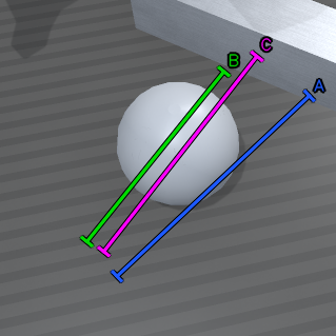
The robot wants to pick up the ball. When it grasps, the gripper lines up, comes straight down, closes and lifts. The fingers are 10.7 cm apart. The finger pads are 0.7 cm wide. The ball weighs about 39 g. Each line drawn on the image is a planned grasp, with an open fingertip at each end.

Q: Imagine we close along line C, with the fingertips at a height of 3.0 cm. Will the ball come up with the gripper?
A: Yes.
